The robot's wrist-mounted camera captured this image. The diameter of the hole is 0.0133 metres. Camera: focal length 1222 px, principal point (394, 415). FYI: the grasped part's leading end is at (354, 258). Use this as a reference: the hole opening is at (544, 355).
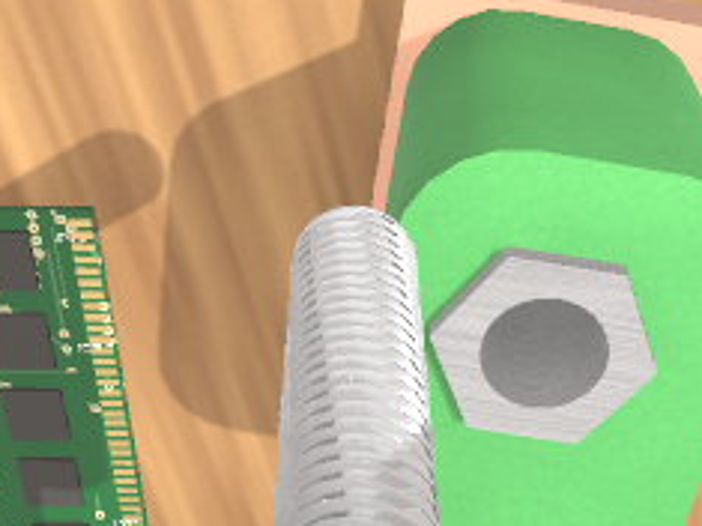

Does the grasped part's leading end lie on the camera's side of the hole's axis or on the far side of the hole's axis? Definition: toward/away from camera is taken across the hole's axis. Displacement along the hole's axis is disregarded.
camera's side
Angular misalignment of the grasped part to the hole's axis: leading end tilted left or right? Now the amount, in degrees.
4° left
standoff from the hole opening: 2.5 mm
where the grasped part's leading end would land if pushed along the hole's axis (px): (355, 246)
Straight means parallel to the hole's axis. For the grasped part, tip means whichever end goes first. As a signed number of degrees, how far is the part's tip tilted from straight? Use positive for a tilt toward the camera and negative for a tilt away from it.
+2°
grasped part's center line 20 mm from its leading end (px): (355, 376)
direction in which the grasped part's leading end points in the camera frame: [-0.03, -0.59, 0.81]
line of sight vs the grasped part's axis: 29°
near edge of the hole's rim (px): (547, 298)
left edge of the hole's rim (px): (479, 355)
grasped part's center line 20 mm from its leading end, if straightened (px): (337, 370)
